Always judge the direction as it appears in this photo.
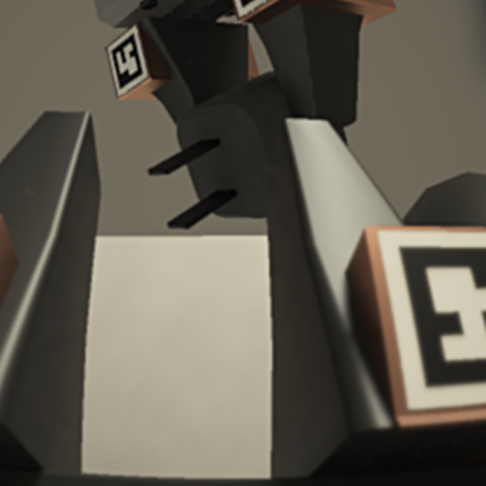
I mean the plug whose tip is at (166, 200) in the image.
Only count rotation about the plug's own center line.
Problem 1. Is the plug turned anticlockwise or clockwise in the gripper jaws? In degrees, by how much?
12 deg clockwise
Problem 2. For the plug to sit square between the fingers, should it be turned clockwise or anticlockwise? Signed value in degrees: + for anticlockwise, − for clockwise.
+12
